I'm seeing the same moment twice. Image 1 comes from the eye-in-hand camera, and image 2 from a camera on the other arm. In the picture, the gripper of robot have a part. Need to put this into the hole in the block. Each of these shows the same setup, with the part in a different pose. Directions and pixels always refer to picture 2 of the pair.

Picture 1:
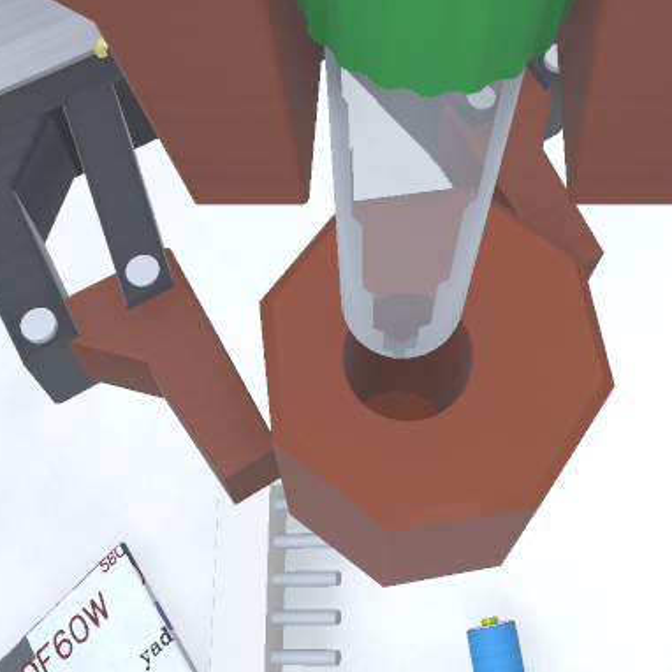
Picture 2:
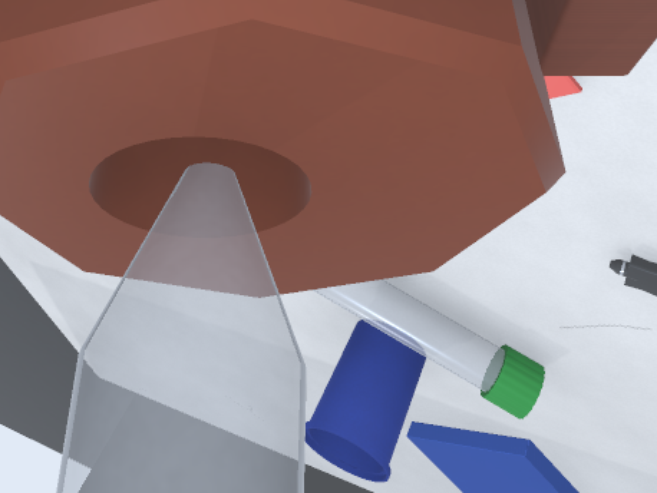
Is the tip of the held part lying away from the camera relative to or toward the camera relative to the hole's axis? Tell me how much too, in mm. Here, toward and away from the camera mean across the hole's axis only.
Toward, 3.7 mm
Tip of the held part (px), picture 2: (210, 173)
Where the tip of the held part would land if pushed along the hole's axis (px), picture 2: (210, 169)

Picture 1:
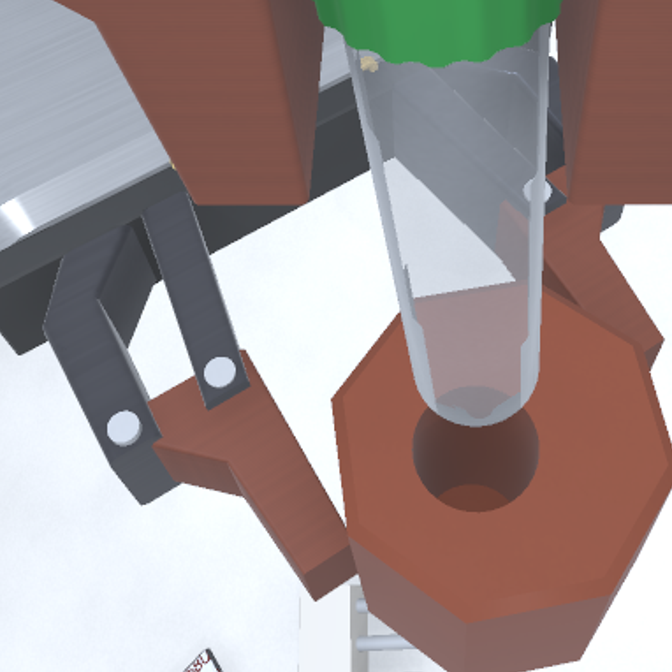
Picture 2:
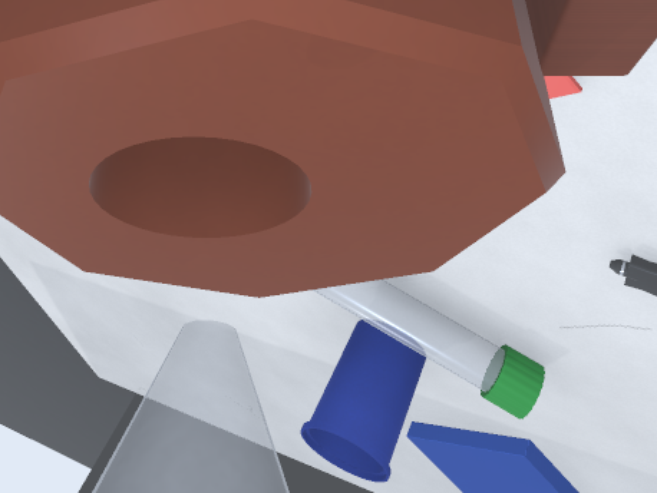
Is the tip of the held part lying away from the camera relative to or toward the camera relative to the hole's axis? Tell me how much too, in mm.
Toward, 1.3 mm
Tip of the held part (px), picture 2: (209, 329)
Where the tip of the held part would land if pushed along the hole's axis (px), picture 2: (215, 184)

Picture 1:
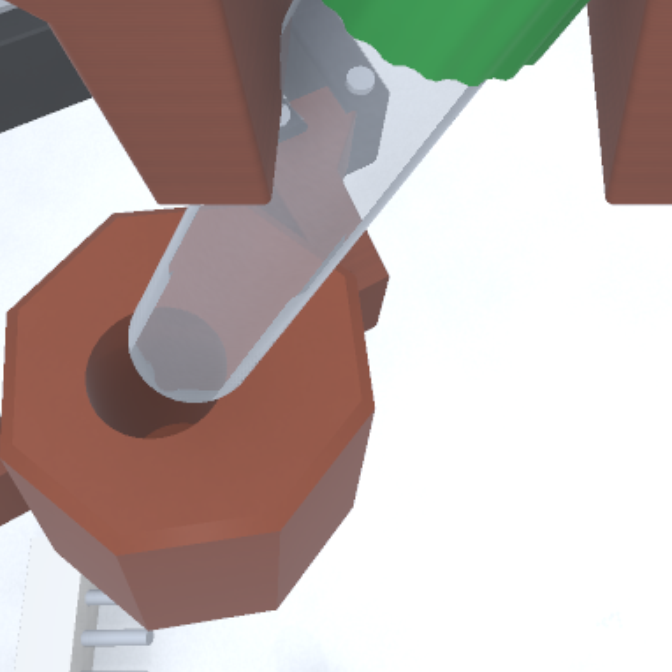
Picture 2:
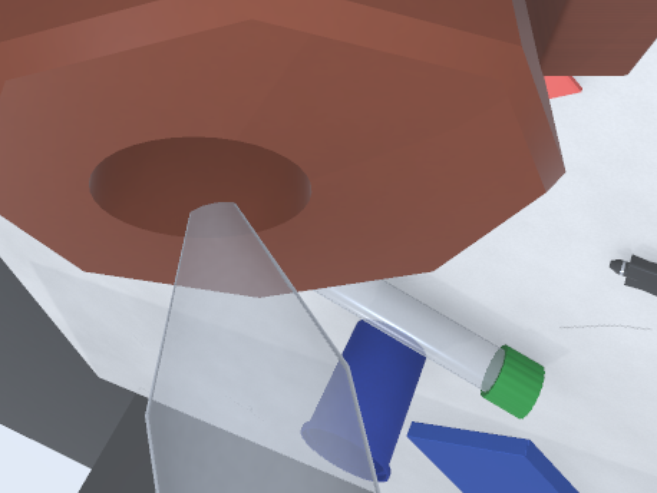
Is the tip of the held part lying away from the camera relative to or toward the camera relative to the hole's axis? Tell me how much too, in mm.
Away, 1.7 mm
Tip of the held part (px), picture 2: (213, 210)
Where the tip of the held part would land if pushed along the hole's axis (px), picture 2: (213, 202)

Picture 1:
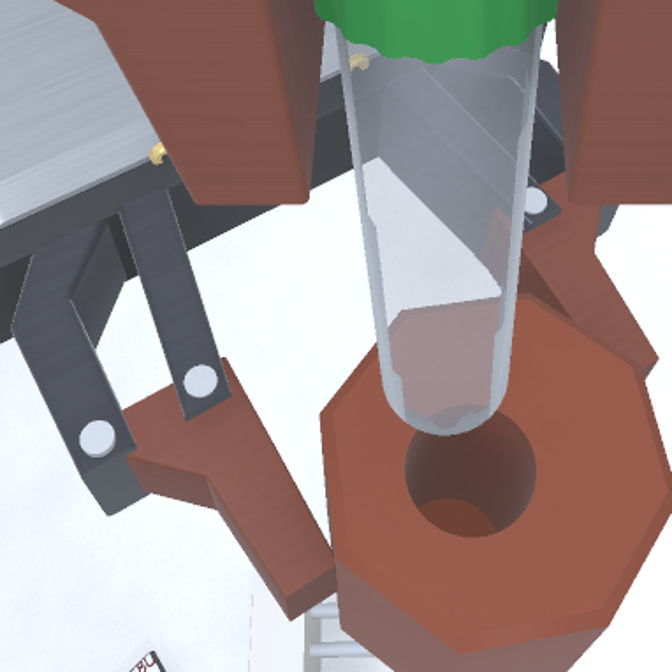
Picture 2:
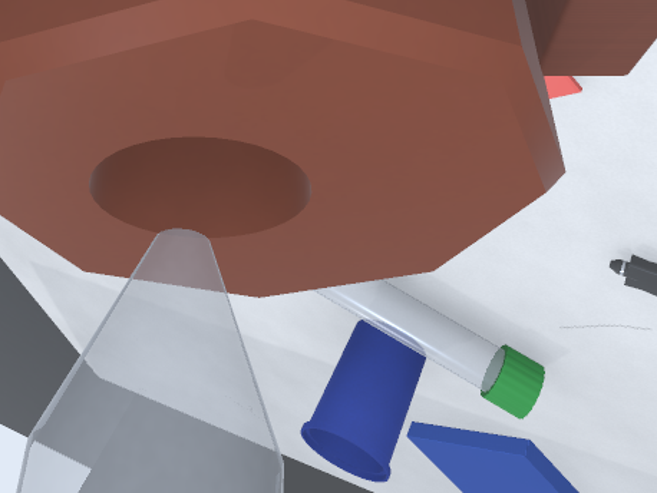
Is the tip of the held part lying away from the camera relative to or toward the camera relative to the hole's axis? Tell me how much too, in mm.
Toward, 5.9 mm
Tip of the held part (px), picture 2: (182, 241)
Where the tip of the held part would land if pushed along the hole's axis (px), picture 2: (188, 155)

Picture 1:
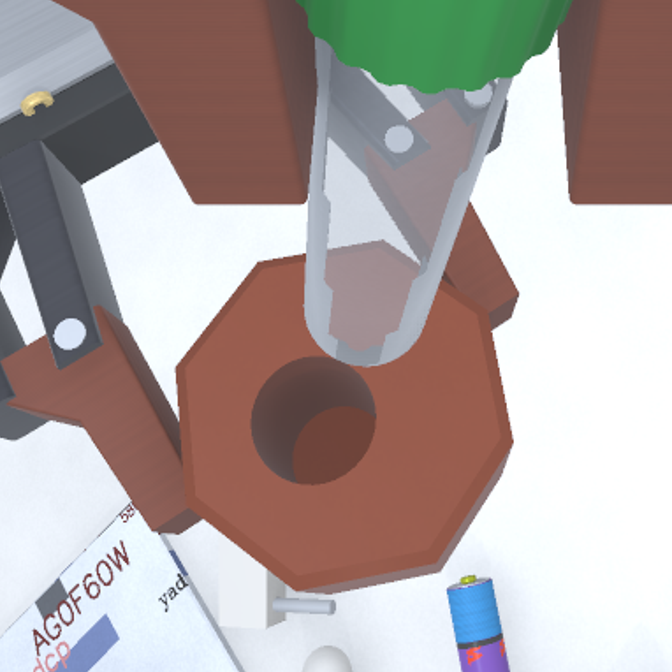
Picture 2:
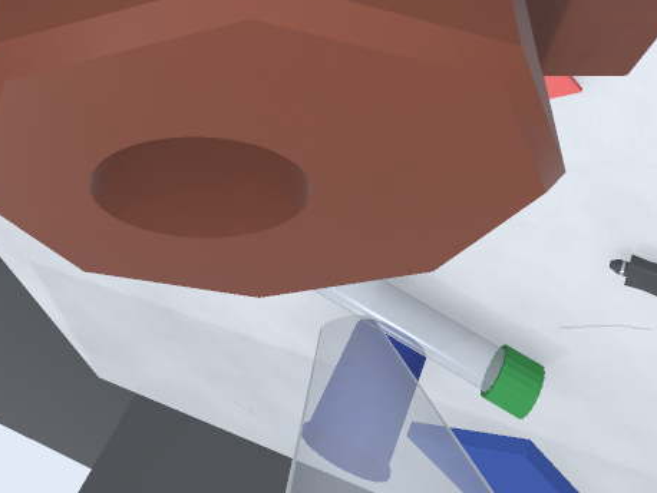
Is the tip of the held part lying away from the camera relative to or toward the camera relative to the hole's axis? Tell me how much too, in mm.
Toward, 3.6 mm
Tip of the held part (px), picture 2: (347, 325)
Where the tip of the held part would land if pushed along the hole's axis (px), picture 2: (339, 170)

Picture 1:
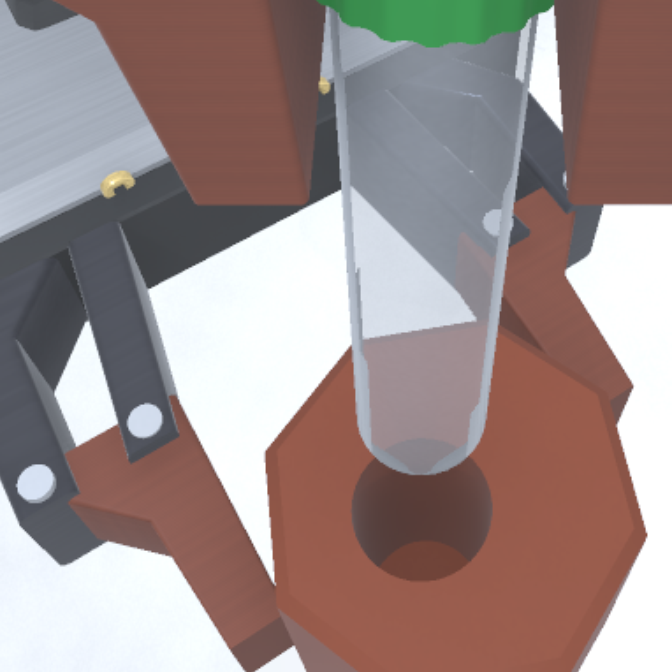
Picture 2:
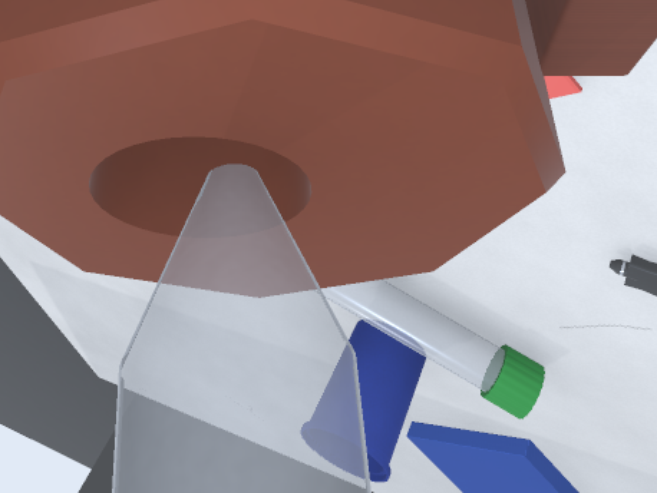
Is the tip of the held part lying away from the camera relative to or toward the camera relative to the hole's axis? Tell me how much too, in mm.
Toward, 4.9 mm
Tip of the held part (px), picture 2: (233, 176)
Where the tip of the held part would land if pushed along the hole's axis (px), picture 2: (233, 163)
